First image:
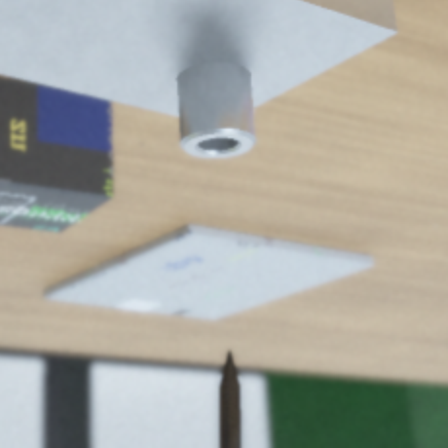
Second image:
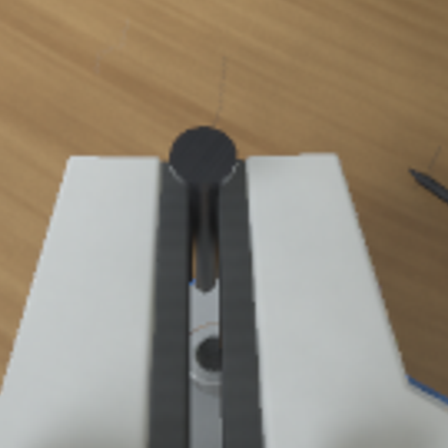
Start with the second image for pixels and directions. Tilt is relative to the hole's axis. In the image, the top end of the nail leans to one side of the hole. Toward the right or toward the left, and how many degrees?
Toward the right, 3°
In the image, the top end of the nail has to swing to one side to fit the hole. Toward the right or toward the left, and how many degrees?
Toward the left, 3°
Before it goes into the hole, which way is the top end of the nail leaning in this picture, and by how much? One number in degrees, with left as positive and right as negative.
-3°
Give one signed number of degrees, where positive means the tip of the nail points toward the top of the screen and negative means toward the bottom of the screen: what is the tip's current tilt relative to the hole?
-4
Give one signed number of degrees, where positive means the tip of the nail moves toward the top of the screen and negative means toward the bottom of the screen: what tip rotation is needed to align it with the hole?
4
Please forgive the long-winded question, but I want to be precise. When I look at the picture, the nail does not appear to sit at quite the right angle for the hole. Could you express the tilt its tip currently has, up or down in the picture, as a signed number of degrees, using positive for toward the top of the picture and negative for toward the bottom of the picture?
-4°
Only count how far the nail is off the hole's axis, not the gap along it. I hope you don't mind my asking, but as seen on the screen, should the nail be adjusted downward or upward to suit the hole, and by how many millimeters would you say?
Downward, 2.2 mm
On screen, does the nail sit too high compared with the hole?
Yes
